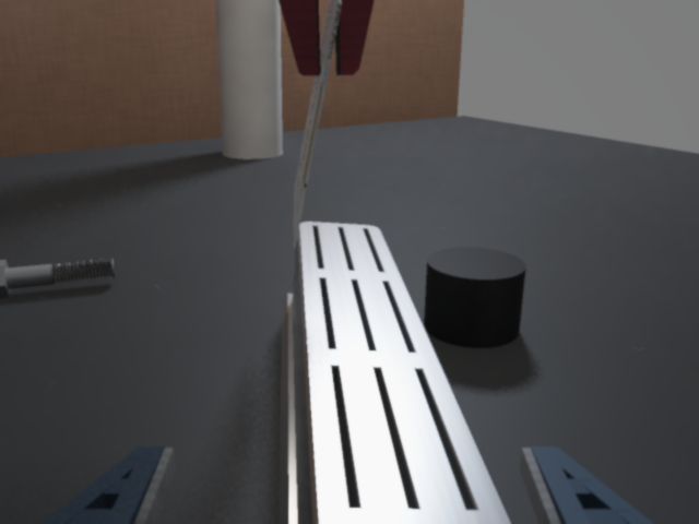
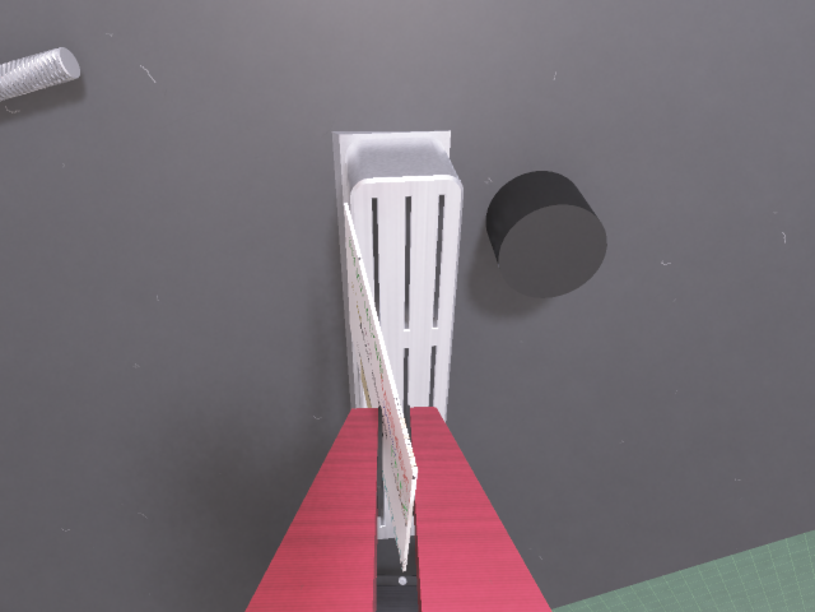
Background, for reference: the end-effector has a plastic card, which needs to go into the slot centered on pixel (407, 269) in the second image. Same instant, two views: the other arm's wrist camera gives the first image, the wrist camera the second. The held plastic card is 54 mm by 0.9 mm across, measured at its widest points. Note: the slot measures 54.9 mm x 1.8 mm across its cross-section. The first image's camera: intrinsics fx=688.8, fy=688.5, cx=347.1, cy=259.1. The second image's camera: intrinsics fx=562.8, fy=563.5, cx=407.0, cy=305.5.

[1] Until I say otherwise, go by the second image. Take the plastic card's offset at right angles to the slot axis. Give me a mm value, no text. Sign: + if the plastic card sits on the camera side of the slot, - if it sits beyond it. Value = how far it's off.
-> 9.3

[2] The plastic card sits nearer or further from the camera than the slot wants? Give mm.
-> Nearer, 9.3 mm.

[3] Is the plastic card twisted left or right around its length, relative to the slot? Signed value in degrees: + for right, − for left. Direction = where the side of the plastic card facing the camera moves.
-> 0

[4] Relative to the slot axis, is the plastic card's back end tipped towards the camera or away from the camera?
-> away

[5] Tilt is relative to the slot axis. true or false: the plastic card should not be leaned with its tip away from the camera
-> false

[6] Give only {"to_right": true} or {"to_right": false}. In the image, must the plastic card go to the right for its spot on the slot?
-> {"to_right": true}

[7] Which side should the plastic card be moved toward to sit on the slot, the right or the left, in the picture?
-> right
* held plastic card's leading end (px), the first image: [294, 215]
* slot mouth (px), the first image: [345, 246]
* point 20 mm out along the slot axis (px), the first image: [349, 197]
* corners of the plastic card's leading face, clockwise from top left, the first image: [294, 189], [296, 190], [295, 245], [292, 245]
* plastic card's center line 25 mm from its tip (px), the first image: [305, 157]
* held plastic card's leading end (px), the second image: [348, 271]
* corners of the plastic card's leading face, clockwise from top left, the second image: [344, 206], [347, 206], [352, 323], [349, 323]
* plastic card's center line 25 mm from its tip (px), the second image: [361, 327]
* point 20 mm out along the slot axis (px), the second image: [415, 302]
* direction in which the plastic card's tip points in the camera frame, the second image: [-0.23, -0.71, 0.66]
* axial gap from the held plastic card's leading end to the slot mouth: 9.5 mm
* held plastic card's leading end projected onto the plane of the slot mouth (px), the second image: [347, 255]
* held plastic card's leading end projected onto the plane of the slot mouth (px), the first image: [293, 238]

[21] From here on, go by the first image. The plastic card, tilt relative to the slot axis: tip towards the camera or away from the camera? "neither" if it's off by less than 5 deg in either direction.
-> away

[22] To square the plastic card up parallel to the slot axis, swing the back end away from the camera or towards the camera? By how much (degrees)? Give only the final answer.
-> 10 deg away
